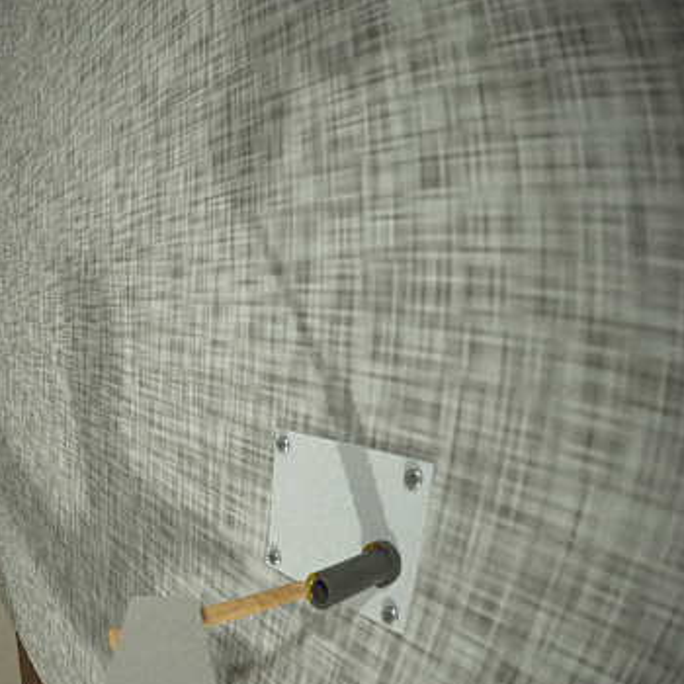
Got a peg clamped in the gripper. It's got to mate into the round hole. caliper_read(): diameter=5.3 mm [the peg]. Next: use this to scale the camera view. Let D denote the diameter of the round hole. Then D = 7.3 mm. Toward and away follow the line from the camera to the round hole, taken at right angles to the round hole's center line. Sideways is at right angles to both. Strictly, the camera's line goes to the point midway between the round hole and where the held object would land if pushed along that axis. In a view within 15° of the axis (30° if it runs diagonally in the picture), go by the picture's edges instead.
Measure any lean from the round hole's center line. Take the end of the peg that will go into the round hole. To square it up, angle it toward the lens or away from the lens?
Away from the lens

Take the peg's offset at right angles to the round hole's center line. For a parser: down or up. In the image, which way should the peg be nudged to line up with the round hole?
down

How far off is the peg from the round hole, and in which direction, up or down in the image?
2 mm up

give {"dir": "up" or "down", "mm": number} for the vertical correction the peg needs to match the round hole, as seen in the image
{"dir": "down", "mm": 2}

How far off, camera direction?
3 mm too far from the camera.

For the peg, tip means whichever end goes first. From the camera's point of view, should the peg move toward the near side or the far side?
Toward the near side.

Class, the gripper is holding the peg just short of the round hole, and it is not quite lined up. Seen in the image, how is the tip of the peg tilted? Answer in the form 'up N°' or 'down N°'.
down 3°
